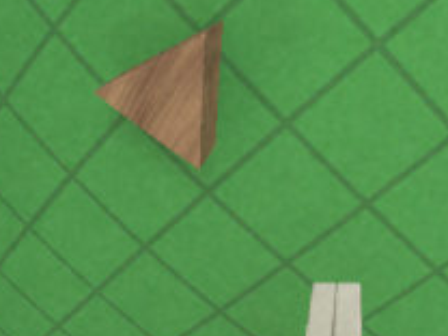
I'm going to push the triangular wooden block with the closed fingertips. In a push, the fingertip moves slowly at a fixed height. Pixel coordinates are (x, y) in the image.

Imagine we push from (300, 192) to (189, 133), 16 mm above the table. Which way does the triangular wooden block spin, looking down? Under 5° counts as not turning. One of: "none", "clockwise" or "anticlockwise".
clockwise
